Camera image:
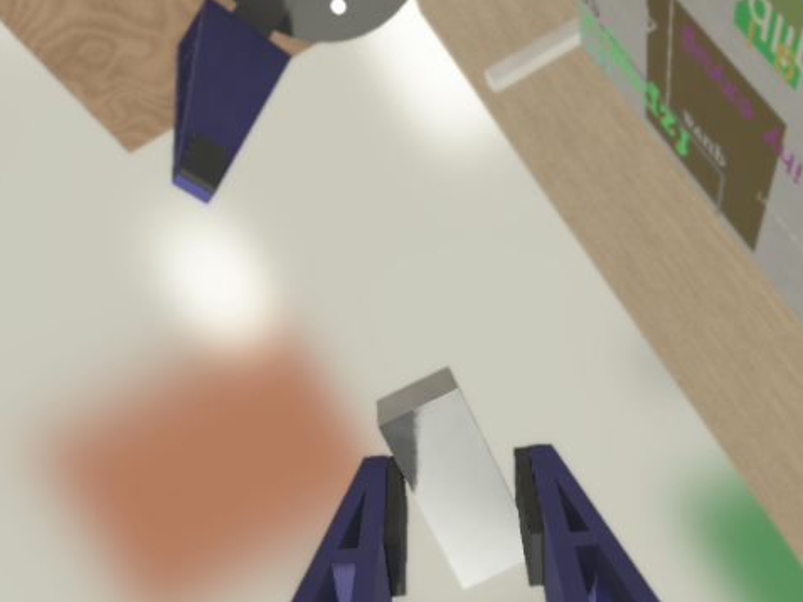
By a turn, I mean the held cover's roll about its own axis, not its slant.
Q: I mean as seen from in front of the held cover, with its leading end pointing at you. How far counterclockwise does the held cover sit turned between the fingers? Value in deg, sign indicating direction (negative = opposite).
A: -21
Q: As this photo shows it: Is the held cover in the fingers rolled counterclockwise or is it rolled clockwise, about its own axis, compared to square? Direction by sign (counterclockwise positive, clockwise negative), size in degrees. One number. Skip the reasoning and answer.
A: 21
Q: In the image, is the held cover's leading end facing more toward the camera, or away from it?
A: away
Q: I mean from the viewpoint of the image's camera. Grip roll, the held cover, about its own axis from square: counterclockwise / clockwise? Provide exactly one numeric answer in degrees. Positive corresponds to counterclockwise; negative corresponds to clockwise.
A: 21
